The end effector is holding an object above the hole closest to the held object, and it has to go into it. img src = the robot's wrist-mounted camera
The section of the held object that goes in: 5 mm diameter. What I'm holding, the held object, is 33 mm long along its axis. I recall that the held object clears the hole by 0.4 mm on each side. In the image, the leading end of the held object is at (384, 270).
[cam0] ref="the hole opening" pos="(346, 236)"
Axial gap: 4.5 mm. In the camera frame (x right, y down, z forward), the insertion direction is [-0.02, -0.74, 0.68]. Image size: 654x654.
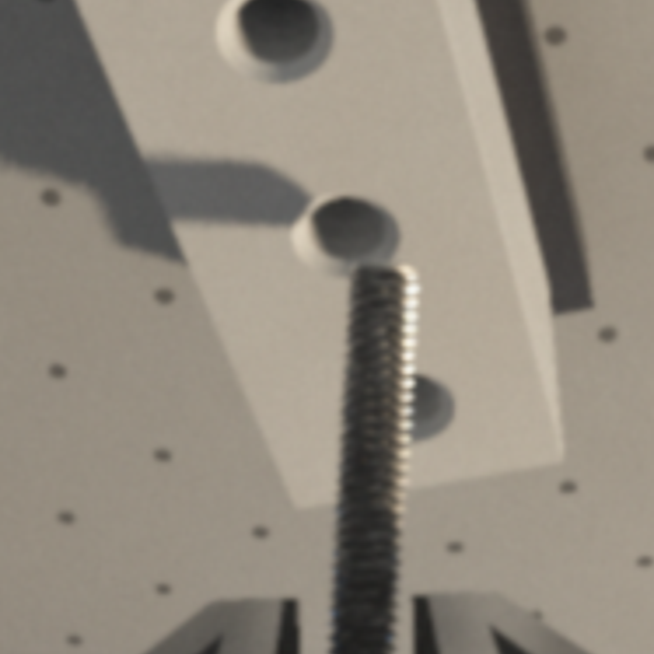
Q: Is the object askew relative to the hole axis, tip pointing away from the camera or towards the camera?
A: towards
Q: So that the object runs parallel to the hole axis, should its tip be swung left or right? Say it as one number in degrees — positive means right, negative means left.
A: -1
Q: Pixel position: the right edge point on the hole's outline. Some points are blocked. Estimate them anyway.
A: (386, 238)
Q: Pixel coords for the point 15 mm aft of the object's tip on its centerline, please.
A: (371, 478)
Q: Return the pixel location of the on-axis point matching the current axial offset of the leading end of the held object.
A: (343, 274)
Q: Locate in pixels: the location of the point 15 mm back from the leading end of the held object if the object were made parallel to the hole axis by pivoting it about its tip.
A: (380, 415)
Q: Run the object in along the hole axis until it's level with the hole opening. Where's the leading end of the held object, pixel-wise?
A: (385, 232)
